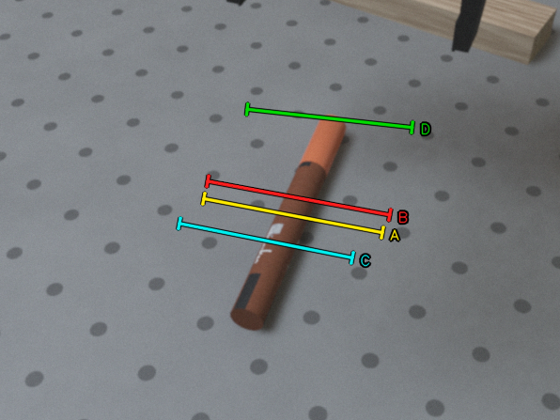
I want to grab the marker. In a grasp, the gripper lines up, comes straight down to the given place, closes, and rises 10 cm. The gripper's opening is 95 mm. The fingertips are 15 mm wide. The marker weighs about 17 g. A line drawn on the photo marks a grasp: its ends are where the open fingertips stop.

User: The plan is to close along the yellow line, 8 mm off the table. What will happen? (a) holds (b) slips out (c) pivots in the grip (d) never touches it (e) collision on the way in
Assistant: a
